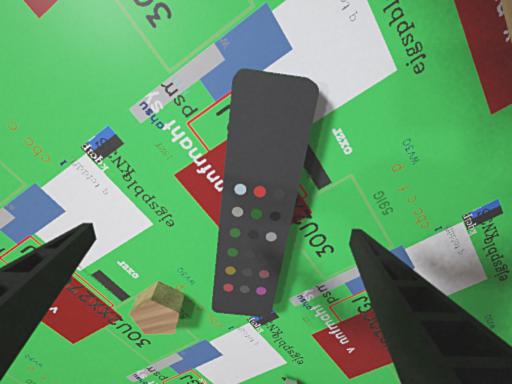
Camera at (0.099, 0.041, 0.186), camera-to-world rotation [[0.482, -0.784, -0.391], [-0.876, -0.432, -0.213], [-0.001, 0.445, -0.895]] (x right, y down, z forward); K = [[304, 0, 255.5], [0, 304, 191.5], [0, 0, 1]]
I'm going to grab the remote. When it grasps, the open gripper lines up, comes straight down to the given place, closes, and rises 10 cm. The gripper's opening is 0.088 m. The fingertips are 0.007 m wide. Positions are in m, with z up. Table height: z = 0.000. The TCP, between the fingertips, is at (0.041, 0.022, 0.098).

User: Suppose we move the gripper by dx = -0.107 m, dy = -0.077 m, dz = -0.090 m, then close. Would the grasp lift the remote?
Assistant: No.

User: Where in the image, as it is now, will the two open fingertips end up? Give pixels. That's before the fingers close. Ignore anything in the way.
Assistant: (206, 305) and (316, 307)

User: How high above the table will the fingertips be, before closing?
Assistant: 0.008 m

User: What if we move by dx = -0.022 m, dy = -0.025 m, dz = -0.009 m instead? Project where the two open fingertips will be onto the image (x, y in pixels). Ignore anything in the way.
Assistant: (149, 282) and (360, 286)

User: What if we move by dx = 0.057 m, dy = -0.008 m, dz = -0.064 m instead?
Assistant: (210, 71) and (399, 76)

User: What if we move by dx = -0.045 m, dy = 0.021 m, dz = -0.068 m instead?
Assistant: (92, 208) and (243, 211)

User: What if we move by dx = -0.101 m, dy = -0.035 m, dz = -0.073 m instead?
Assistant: (153, 297) and (277, 299)

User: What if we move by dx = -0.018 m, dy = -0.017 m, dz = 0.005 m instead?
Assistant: (119, 295) and (361, 300)

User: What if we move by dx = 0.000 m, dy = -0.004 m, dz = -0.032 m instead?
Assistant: (139, 194) and (338, 199)

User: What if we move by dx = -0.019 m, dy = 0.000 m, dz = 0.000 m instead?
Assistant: (80, 268) and (319, 273)
